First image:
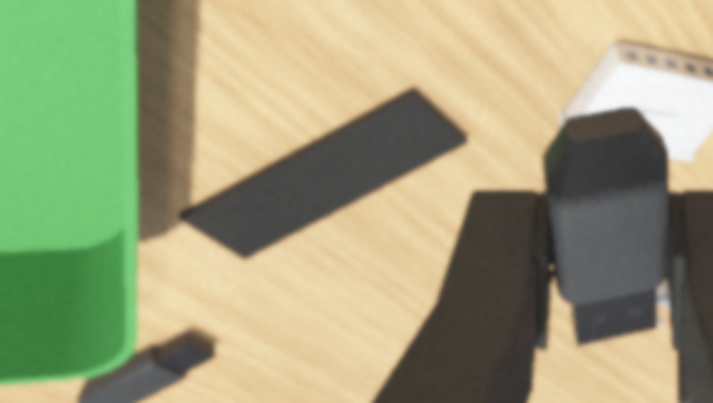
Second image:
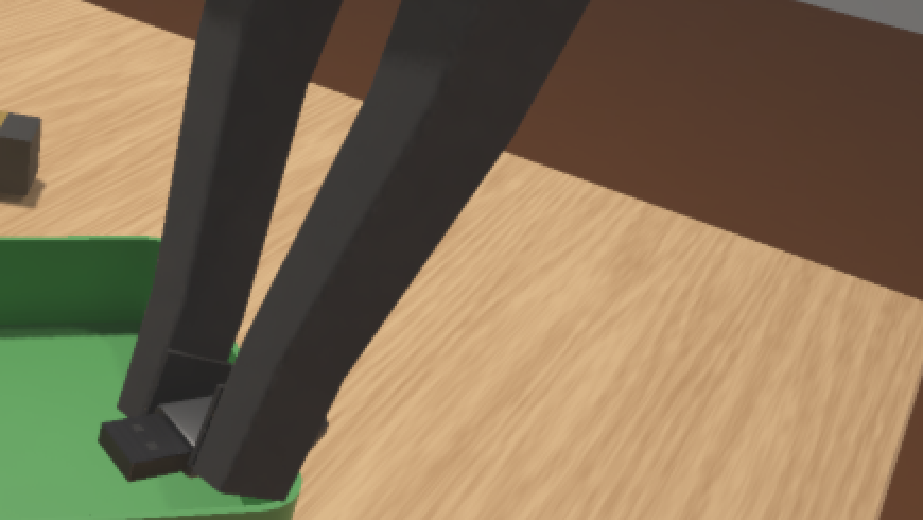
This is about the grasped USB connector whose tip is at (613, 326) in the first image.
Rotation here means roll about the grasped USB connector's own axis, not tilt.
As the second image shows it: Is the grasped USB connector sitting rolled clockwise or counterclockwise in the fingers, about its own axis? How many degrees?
Clockwise, 13°
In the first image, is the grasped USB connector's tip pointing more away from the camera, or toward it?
Away
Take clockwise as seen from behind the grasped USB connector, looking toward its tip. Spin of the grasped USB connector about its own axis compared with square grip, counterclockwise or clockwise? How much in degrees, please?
Counterclockwise, 13°
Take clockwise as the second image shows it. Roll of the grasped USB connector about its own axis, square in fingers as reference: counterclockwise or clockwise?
Clockwise
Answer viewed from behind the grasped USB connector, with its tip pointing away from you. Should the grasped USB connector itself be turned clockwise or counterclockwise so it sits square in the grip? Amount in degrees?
Clockwise, 13°
